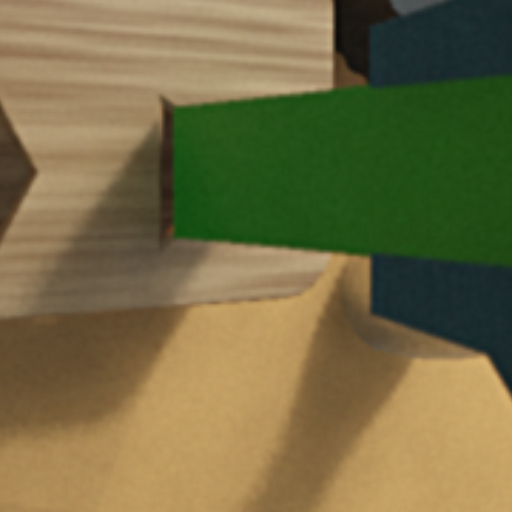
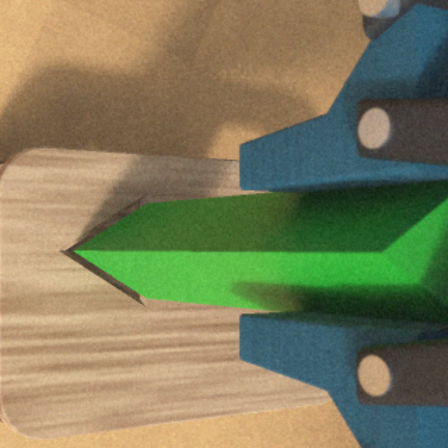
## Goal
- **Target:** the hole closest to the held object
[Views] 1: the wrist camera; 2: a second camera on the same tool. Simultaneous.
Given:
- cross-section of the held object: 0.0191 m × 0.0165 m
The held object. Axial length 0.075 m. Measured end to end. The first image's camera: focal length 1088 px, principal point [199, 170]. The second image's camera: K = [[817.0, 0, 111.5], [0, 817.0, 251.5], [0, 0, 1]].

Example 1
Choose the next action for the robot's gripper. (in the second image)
It's lined up and straight, so slide it straight in.
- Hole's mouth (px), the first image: [198, 172]
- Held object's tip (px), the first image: [205, 172]
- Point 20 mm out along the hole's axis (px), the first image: [274, 172]
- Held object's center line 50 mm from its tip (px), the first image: [445, 170]
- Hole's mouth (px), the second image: [118, 250]
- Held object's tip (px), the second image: [122, 250]
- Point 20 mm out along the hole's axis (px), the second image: [175, 250]
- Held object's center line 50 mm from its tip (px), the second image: [300, 252]
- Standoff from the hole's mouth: 1.9 mm
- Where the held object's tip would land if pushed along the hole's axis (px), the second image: [117, 250]
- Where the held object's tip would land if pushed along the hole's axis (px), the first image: [199, 172]
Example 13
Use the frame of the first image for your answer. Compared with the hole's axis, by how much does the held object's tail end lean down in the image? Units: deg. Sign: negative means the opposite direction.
0
